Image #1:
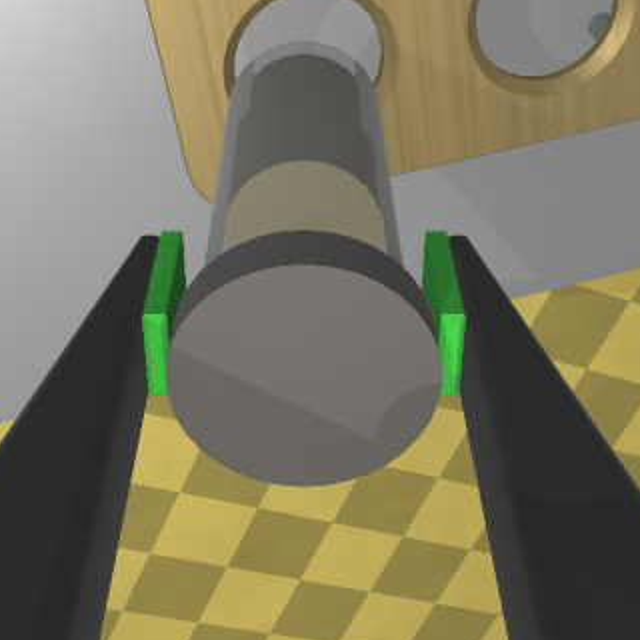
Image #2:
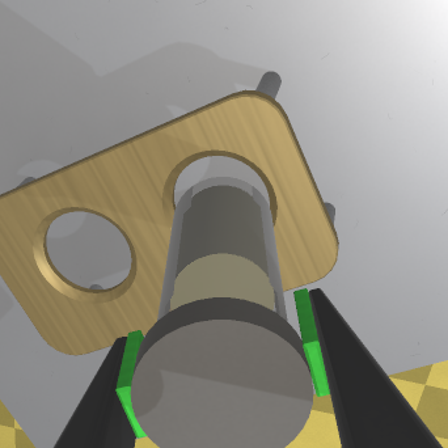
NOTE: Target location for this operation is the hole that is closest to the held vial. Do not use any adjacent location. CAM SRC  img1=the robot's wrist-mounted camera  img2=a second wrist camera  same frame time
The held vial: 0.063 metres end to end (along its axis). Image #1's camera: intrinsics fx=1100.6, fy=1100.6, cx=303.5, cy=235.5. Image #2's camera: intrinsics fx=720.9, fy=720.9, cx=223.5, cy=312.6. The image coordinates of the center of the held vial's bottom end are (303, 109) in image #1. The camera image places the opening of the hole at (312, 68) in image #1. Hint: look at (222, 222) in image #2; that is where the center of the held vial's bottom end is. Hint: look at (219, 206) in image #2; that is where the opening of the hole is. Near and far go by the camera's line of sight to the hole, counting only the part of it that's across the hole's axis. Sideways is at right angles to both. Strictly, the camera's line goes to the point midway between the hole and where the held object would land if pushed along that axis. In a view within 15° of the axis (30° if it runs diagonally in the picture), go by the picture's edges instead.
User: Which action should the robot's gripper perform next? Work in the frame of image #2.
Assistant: Tilt the held vial's rear end 8° left and 6° farther from the camera, pivoting on its leading end. Shift the held vial 2.1 mm left and 3.1 mm farther from the camera. Then slide it straight in.

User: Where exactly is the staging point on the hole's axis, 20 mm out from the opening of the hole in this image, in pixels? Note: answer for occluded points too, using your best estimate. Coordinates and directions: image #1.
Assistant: (339, 122)

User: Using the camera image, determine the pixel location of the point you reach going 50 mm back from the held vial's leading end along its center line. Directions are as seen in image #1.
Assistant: (303, 304)

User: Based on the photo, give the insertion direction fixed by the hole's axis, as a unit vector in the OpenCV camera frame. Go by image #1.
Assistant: [-0.18, -0.50, 0.85]

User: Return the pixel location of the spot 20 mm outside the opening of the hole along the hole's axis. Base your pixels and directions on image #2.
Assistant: (201, 245)

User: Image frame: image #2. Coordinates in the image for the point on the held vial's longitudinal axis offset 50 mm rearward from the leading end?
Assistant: (222, 348)

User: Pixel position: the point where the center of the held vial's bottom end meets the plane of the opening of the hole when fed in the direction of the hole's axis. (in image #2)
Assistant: (232, 199)

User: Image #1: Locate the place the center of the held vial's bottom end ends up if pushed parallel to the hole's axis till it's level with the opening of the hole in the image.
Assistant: (289, 76)
